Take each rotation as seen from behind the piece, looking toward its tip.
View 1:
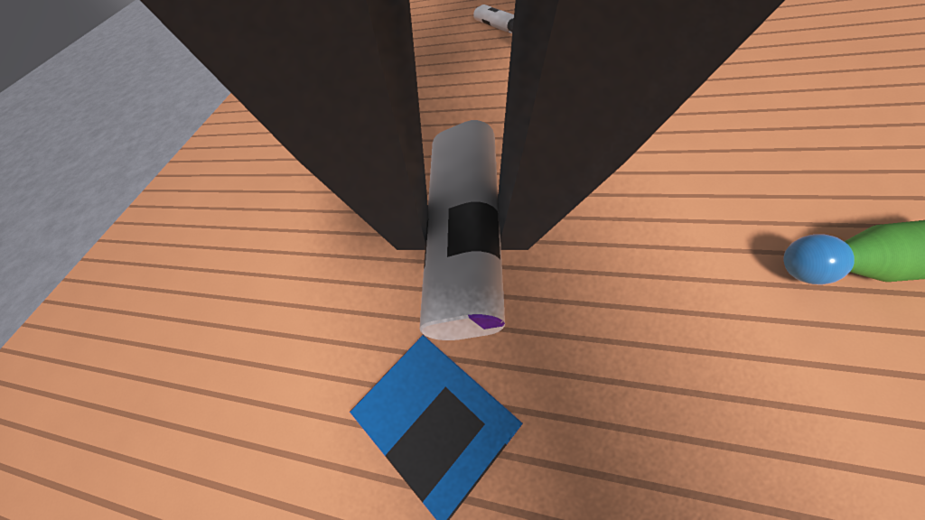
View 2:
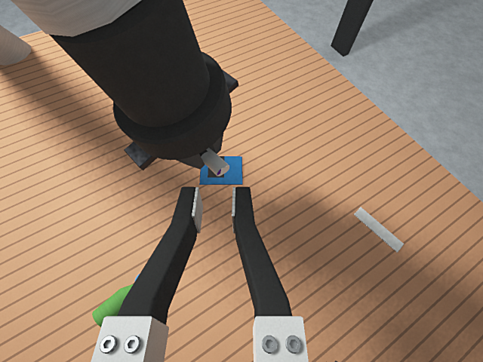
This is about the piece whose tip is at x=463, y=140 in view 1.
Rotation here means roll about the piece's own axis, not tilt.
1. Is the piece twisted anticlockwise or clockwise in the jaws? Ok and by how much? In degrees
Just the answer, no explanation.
anticlockwise, 27°
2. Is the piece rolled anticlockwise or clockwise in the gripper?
anticlockwise
